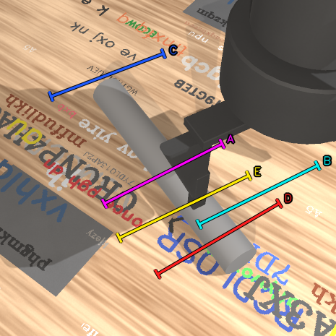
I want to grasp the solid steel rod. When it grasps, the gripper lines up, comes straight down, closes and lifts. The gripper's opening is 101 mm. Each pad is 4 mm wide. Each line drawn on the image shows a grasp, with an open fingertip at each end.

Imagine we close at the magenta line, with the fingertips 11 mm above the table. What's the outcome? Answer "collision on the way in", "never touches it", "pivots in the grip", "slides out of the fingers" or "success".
success
